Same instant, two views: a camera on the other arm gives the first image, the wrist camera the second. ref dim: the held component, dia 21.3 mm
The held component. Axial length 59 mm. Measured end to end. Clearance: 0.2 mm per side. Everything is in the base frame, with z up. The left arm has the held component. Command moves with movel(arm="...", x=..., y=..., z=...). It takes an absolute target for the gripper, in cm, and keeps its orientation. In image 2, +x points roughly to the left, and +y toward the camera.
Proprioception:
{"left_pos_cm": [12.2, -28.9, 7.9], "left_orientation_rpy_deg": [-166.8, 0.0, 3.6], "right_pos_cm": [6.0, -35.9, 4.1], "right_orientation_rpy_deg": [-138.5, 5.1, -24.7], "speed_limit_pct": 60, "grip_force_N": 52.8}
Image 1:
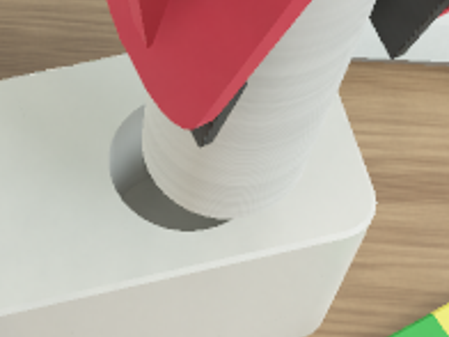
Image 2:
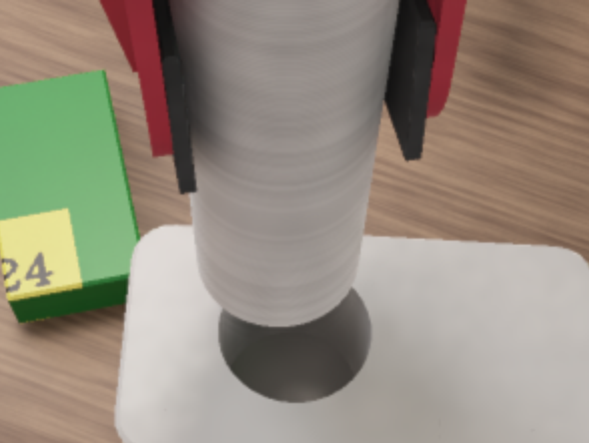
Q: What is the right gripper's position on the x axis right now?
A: 6.0
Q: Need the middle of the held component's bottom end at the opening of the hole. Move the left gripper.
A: movel(arm="left", x=12.0, y=-28.4, z=6.9)
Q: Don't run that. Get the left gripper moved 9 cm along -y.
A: movel(arm="left", x=12.2, y=-37.9, z=7.9)
